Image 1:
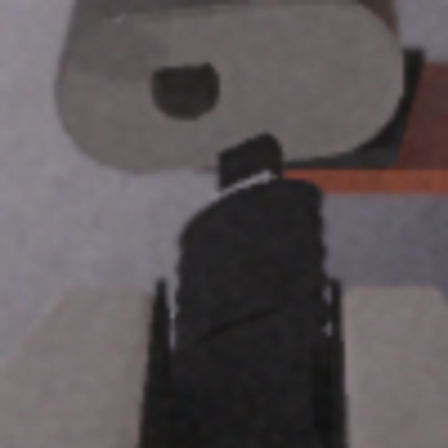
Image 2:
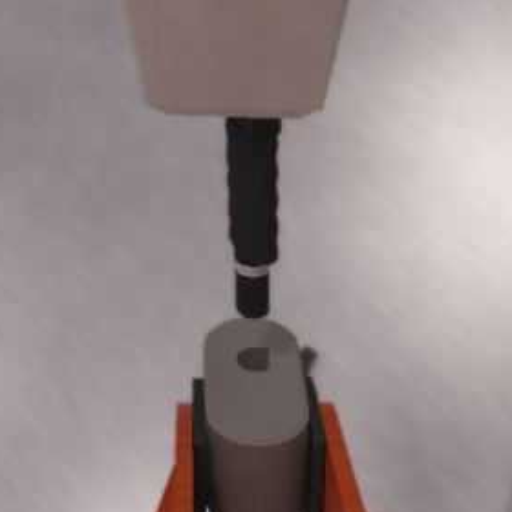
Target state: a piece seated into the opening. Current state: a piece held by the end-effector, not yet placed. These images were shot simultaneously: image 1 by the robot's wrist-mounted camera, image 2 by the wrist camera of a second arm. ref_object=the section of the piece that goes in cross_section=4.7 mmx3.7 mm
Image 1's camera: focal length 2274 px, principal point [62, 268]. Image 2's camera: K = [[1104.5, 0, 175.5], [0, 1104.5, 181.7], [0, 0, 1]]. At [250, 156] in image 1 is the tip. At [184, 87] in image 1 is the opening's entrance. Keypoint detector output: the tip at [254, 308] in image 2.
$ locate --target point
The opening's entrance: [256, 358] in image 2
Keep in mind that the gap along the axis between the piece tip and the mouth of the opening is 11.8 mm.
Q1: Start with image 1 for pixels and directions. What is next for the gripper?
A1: Turn the piece 18.6 deg clockwise, as seen from its tail end. Shift the piece 5 mm to the left. Then push it straight in.
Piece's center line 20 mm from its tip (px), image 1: [249, 299]
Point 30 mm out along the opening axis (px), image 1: [165, 273]
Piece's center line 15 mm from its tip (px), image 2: [252, 204]
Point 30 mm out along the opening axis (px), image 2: [261, 159]
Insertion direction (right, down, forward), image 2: [0.02, 0.87, 0.49]
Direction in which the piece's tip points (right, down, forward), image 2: [0.05, 0.87, 0.49]
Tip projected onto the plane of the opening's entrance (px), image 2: [252, 383]
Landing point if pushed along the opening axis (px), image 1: [253, 90]
